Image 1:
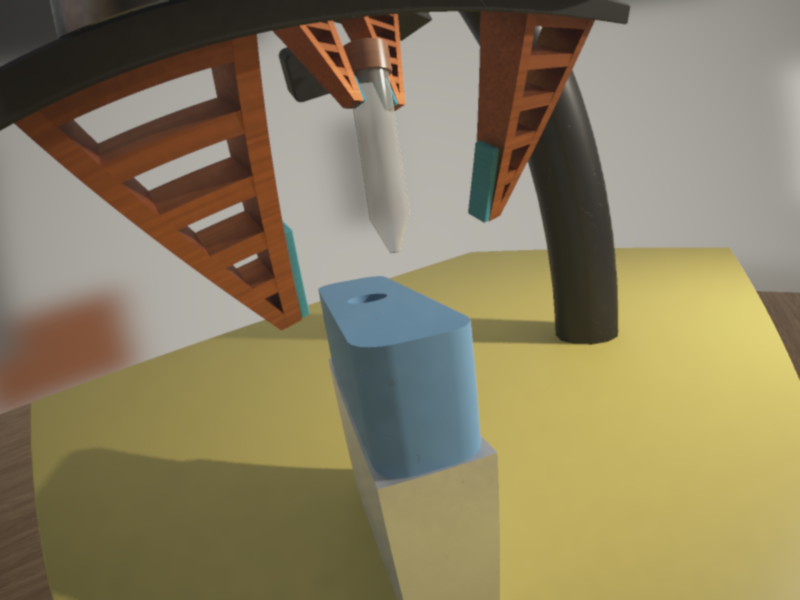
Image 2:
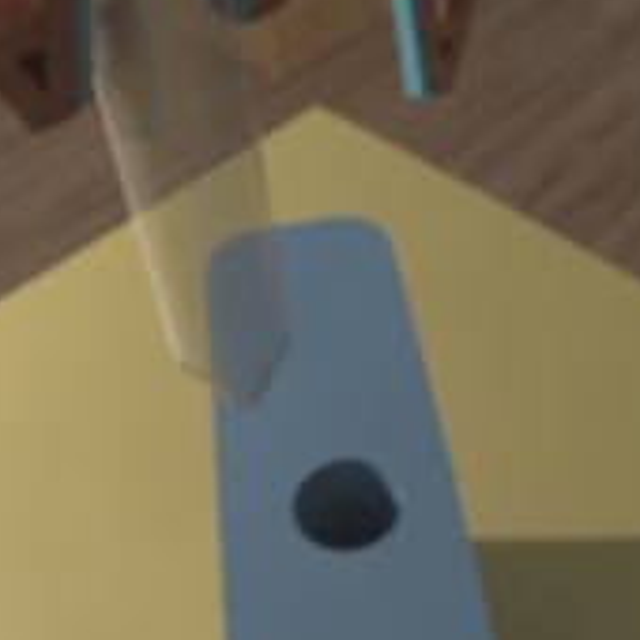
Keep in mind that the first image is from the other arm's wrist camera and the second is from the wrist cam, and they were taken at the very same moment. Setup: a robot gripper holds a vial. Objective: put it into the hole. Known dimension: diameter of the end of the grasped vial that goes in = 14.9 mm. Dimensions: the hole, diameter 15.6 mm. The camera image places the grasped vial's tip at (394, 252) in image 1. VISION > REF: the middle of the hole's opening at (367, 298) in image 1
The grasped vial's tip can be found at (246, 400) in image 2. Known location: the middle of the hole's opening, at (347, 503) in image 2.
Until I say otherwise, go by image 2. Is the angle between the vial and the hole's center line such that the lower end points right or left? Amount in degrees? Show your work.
Lower end at (246, 400)
50 mm back along its center line: (174, 90)
If it were straight, that would be at (172, 89)
The difference has a component of 2.4 px right
At about 9.95 px/mm, that's 2.4 / 9.95 = 0.2 mm
Its tail end leans asin(0.2 / 50) = 0° that way
Answer: 0°
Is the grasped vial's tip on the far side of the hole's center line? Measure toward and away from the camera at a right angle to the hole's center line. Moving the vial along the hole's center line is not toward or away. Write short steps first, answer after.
Image 2: lower end at (246, 400), hole at (347, 503)
Image 1: lower end at (394, 252), hole at (367, 298)
Let g be the gap along the axis, d the offset away from image 2's camera, and s the offset to the right in image 2
s ≈ -11.0 mm
In image 2 it looks 15.5 mm out along the axis: 0.53 g + 0.85 d + 0.06 s = 15.5
In image 1 it looks 15.0 mm out along the axis: 0.98 g - 0.19 d - 0.04 s = 15.0
Solving: g = 16.5 mm, d = 8.7 mm
Answer: Yes
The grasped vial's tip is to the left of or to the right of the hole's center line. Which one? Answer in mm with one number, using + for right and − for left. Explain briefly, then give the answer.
Lower end at (246, 400), hole at (347, 503)
Gap along the axis ≈ 16.6 mm
Pushed straight in, it lands at (262, 469)
Its miss has a component of 76.9 px left
Scale that way ≈ 6.98 px/mm
Offset = 76.9 / 6.98 = 11.0 mm
Answer: -11.0
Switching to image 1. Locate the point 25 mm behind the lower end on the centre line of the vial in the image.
(384, 184)
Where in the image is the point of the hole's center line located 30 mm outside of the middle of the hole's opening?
(355, 221)
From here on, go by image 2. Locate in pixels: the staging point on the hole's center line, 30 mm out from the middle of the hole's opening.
(330, 370)
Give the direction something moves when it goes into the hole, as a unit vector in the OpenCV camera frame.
[0.21, 0.79, 0.57]
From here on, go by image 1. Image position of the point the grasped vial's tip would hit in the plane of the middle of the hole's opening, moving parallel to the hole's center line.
(401, 296)
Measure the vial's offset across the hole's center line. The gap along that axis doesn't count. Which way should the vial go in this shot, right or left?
It should go left.
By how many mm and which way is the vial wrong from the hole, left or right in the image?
12.9 mm right
